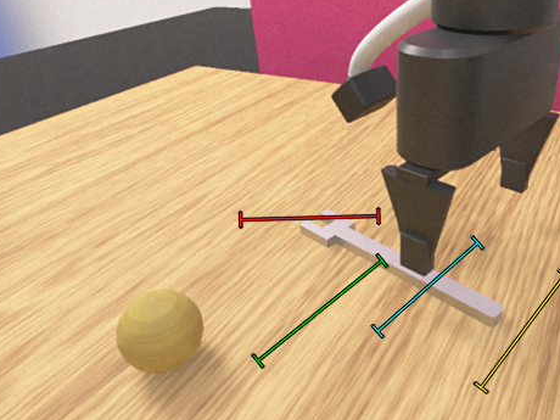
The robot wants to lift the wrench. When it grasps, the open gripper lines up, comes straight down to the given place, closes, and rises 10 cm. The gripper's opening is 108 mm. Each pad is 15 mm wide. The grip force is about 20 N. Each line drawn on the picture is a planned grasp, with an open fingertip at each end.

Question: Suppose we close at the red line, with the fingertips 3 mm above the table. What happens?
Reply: A finger catches its edge, and pushes it aside.
